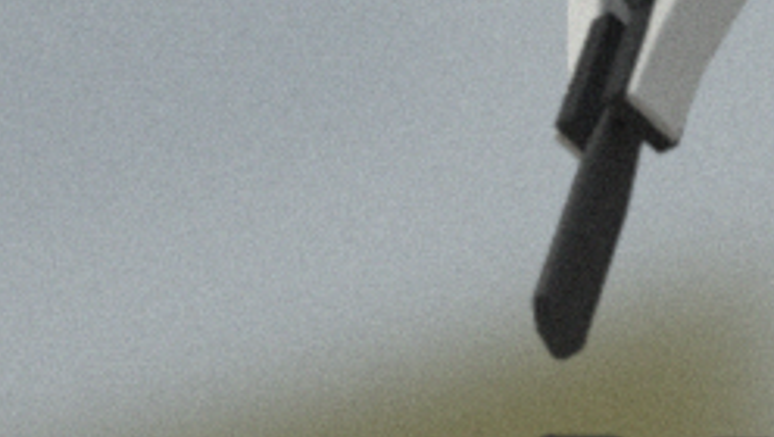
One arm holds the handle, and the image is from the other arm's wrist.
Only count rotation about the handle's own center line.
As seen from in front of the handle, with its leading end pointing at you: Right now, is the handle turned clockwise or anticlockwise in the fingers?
clockwise
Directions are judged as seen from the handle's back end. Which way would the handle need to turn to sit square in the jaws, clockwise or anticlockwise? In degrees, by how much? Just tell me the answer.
22° clockwise
